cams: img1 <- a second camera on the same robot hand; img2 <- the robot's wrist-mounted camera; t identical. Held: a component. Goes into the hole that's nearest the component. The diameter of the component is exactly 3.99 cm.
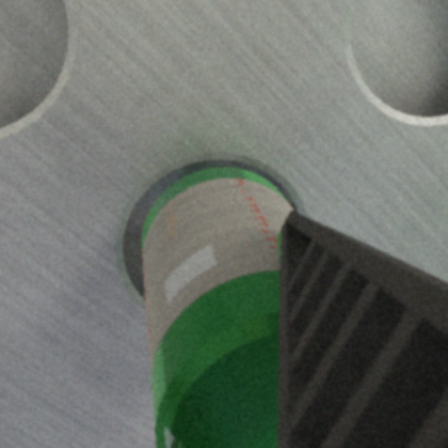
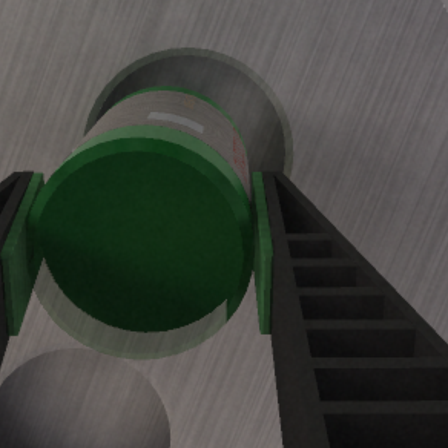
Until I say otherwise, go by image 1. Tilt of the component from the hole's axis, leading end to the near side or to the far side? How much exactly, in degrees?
0 degrees
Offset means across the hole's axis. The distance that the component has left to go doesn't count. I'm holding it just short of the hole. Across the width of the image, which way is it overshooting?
To the right.
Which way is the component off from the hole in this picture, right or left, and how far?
Right, 1.8 mm
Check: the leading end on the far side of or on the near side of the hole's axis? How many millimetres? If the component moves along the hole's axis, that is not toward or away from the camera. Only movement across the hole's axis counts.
4.9 mm to the near side
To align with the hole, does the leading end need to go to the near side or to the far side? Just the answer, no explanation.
far side
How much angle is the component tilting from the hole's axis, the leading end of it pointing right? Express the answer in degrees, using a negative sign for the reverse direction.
0
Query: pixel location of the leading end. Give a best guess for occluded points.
(218, 237)
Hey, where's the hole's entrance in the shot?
(214, 247)
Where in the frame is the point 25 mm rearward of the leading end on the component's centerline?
(236, 285)
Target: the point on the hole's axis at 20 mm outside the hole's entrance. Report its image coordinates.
(227, 284)
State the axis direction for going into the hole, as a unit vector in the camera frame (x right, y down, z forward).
[-0.16, -0.35, 0.92]
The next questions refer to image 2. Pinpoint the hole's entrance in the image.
(187, 152)
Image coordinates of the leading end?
(167, 164)
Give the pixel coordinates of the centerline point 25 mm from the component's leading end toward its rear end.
(159, 189)
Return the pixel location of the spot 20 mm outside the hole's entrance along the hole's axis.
(184, 170)
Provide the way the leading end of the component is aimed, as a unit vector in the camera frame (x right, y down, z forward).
[0.02, -0.13, 0.99]
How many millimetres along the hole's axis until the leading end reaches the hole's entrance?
4.9 mm
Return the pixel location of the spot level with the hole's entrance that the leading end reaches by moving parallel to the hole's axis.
(168, 160)
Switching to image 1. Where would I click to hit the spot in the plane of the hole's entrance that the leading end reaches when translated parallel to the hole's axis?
(215, 229)
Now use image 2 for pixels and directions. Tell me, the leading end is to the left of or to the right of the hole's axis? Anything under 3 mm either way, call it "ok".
left
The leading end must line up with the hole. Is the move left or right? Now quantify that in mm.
4.8 mm right
